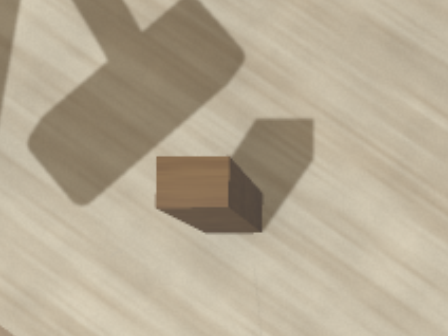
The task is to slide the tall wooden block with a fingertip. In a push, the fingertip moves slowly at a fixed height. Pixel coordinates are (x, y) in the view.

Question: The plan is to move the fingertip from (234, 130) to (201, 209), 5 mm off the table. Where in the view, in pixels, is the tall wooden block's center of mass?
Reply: (216, 199)

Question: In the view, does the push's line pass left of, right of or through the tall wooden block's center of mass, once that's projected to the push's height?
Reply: Left of it

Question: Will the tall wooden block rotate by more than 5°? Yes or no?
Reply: Yes
